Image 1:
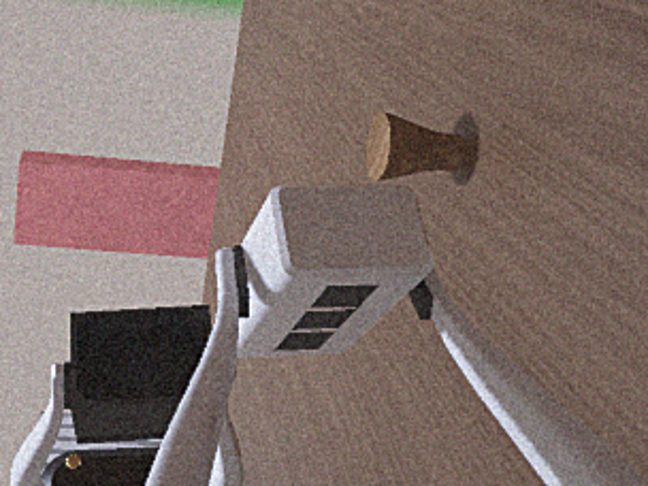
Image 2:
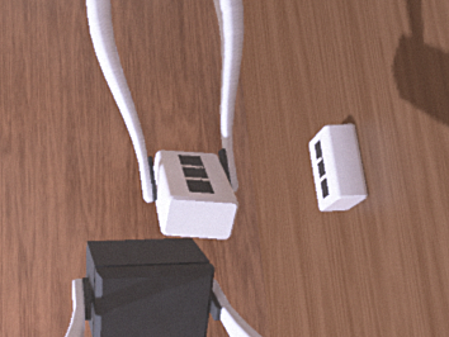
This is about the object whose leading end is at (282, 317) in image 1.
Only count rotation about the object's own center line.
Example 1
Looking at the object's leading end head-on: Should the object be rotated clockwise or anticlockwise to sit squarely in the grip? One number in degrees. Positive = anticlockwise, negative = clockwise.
+6
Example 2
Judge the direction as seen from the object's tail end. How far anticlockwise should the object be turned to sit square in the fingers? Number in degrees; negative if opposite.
-6
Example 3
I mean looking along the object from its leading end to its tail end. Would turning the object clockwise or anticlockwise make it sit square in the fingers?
anticlockwise
